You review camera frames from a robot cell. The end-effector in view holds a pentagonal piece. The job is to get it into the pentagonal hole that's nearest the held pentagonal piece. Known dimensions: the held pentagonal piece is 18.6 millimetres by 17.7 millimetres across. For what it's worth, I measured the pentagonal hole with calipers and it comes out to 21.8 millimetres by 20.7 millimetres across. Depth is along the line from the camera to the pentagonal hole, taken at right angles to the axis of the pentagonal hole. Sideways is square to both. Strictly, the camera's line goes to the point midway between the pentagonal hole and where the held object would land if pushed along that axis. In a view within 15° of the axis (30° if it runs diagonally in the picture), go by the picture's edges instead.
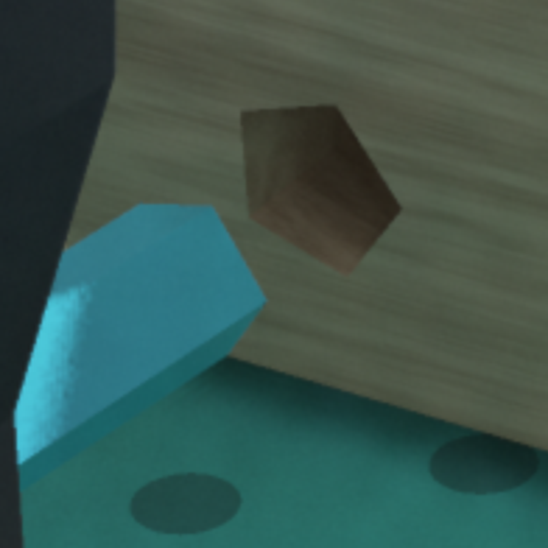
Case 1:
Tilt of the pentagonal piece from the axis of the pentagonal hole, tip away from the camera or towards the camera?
Towards
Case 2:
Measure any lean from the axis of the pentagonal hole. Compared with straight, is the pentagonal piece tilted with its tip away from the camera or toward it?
It's tilted with its tip toward the camera.
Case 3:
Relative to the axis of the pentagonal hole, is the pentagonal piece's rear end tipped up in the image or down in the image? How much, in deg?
Up, 5 degrees
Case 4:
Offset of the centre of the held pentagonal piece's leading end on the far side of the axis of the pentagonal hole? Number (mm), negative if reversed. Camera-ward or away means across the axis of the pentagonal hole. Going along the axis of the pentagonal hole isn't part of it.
-2
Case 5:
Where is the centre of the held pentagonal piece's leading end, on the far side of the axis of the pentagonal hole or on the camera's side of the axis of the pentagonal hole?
Camera's side
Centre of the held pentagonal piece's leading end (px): [199, 272]
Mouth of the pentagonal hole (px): [314, 184]
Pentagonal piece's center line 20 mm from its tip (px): [70, 355]
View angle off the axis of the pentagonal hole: 45 degrees
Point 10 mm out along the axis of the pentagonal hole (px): [264, 225]
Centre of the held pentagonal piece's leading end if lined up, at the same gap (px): [193, 283]
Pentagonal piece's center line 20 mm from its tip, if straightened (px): [93, 360]
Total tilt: 9 degrees
